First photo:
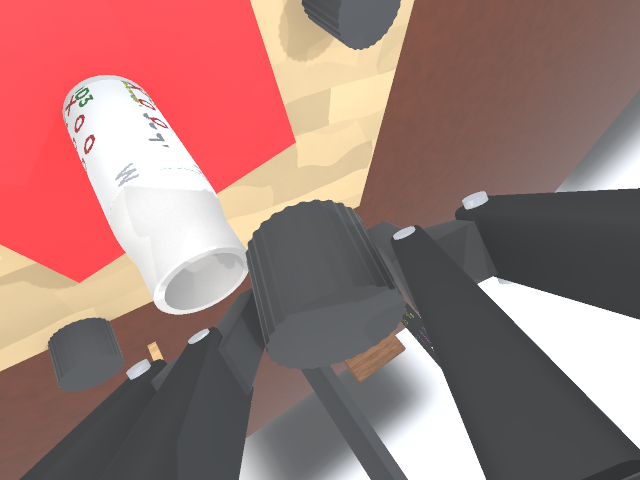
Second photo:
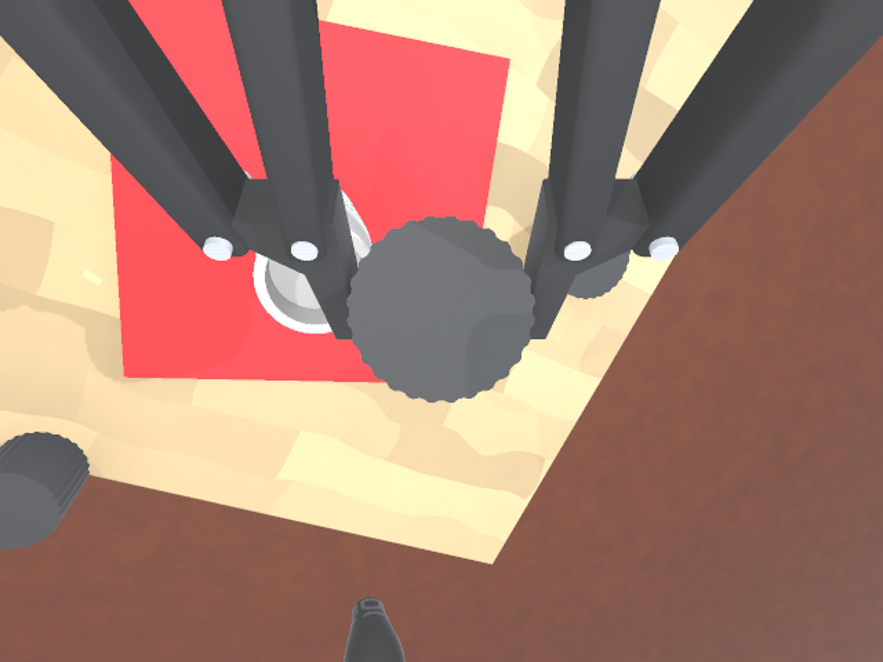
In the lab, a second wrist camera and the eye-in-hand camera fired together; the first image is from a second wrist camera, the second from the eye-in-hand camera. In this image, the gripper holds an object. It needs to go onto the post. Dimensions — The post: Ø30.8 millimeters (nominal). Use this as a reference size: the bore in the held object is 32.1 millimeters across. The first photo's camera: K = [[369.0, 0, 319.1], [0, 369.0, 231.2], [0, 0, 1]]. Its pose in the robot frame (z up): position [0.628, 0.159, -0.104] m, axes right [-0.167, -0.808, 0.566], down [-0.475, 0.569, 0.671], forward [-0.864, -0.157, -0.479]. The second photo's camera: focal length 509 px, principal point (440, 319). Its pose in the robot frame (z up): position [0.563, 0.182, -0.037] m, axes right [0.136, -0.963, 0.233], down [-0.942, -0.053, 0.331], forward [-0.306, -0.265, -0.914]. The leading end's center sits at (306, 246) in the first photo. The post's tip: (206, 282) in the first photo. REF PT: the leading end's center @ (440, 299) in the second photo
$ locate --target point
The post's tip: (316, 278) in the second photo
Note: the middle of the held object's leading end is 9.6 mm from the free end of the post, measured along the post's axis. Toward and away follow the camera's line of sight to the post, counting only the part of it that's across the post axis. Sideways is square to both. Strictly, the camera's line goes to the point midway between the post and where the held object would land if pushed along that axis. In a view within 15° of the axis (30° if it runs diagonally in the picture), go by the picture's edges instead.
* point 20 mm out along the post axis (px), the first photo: (236, 334)
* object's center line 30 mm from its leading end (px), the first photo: (338, 331)
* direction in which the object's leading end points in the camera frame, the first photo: [-0.29, -0.69, 0.66]
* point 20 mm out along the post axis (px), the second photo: (317, 302)
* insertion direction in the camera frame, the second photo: [-0.23, -0.33, 0.91]
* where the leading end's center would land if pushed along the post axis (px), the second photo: (432, 289)
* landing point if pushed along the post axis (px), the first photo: (290, 225)

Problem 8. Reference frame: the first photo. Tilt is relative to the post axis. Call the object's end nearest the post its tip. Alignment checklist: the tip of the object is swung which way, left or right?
right

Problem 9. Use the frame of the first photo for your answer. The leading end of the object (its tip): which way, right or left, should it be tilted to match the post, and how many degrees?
Left, 15°

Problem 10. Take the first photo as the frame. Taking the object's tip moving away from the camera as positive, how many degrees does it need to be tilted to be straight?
-11°

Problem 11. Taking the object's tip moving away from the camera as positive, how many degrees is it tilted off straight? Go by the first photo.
11°
